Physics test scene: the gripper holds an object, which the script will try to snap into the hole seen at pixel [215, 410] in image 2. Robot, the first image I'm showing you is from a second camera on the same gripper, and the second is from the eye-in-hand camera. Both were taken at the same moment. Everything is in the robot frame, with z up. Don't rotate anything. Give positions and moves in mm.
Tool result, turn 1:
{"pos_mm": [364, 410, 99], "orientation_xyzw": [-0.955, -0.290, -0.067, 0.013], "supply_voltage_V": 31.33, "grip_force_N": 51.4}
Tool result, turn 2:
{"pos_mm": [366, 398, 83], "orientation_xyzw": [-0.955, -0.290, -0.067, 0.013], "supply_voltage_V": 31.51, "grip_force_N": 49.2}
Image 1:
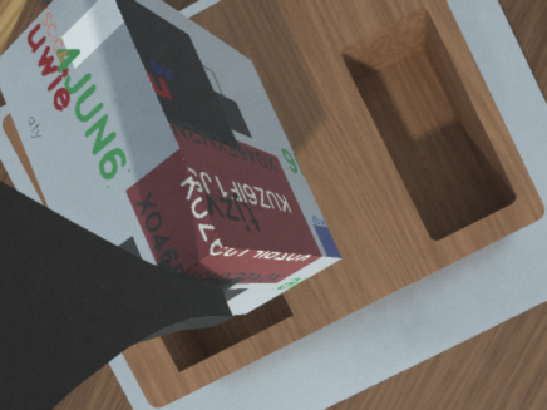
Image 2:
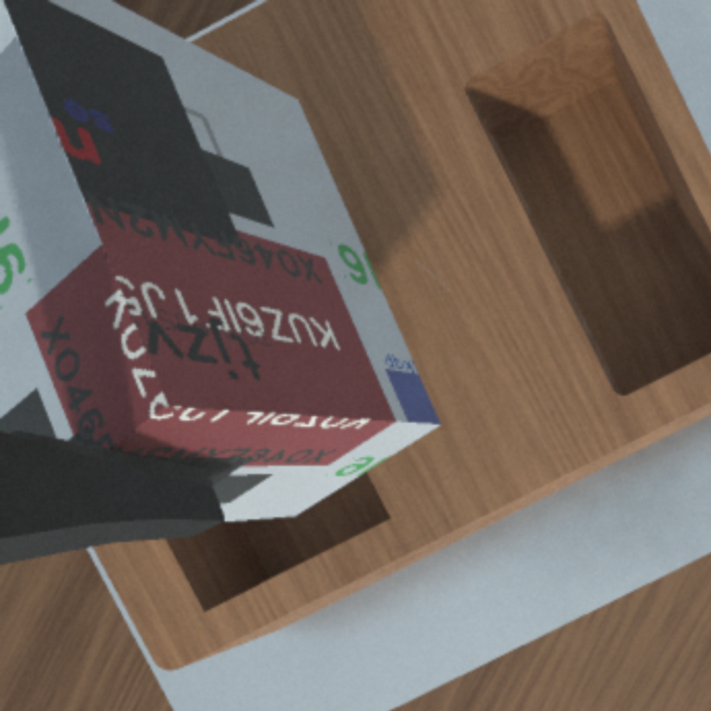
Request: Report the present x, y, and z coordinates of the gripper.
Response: [366, 398, 83]
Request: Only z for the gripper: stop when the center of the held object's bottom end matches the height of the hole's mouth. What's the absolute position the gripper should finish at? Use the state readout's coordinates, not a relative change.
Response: [366, 398, 65]
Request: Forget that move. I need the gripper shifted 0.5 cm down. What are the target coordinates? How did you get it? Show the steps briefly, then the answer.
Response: Now at [366, 398, 83]
Move by [0, 0, -5]
x: 366 + 0 = 366
y: 398 + 0 = 398
z: 83 - 5 = 78
Answer: [366, 398, 78]
